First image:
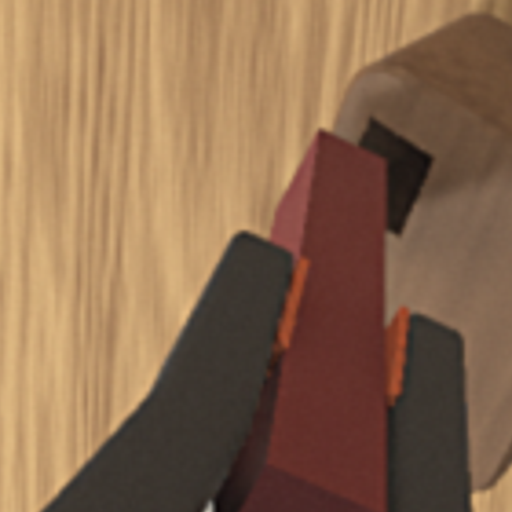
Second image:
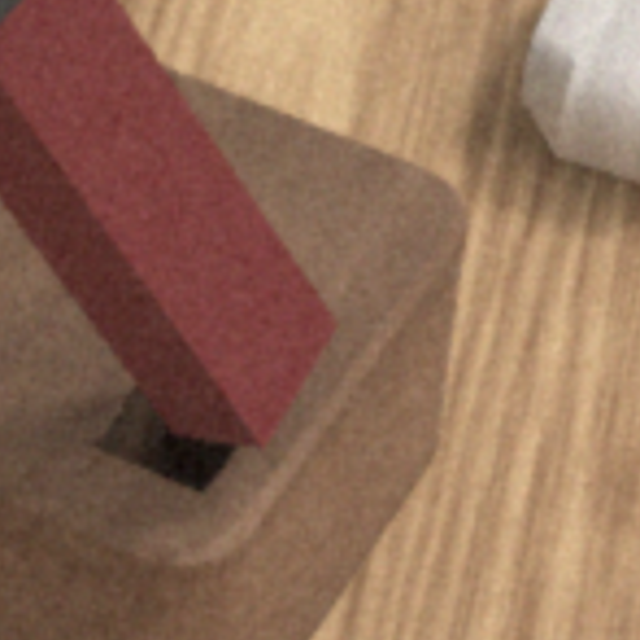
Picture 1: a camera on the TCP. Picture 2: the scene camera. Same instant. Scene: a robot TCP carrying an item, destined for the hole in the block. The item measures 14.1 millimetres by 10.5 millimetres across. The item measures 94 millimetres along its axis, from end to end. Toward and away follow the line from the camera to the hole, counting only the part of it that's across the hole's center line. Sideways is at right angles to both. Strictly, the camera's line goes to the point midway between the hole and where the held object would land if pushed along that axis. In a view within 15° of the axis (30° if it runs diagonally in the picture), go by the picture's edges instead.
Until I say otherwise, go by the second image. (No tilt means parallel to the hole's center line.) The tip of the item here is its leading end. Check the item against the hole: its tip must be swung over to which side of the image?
Left
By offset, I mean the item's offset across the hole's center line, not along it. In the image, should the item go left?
Yes
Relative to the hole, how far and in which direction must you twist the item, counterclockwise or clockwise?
Twist it 4.5° counterclockwise.
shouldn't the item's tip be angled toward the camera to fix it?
yes
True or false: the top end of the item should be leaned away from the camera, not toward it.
True
